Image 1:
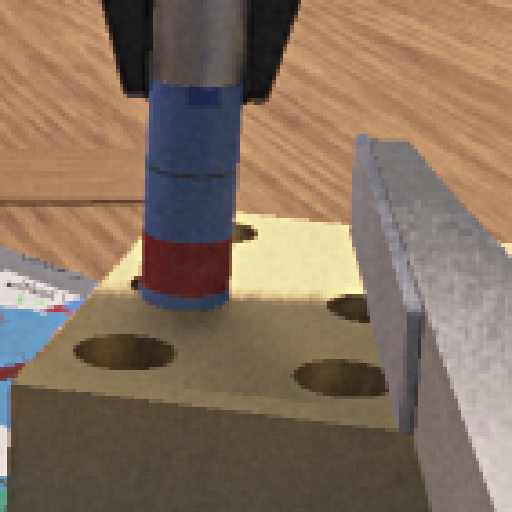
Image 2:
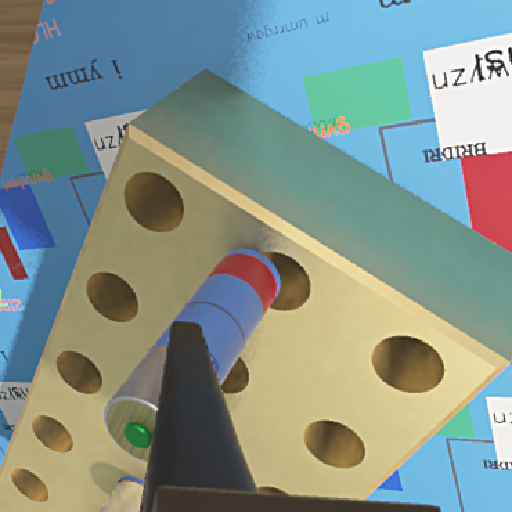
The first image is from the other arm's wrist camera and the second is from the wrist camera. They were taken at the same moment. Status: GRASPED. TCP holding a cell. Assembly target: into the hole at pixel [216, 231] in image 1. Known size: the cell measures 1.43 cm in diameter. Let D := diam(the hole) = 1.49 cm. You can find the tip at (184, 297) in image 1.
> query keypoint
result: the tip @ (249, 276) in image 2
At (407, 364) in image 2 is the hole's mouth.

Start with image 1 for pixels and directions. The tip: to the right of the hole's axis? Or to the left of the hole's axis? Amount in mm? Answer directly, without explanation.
5 mm left
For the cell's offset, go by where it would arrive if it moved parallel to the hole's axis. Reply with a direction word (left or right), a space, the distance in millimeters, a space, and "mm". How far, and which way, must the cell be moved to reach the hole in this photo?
right 5 mm
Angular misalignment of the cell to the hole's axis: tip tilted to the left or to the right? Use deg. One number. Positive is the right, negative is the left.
0
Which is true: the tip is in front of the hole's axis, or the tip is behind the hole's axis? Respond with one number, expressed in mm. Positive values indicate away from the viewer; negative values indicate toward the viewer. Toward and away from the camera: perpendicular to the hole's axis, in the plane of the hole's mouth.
-38
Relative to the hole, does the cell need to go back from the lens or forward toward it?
Back from the lens, 38 mm.
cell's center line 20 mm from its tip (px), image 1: (191, 175)
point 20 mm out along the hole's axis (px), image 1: (223, 122)
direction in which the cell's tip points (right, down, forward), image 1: [-0.08, 0.96, 0.26]
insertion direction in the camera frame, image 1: [-0.08, 0.96, 0.26]
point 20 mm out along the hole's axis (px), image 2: (387, 429)
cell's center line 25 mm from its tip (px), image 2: (202, 343)
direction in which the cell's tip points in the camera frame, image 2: [0.42, -0.48, 0.77]
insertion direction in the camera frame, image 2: [0.42, -0.48, 0.77]
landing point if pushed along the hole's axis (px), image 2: (249, 275)
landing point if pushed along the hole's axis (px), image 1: (184, 298)
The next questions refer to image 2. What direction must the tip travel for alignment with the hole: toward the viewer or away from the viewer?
away
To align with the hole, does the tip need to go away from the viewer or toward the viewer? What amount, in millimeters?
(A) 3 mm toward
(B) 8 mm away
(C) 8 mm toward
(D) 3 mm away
D
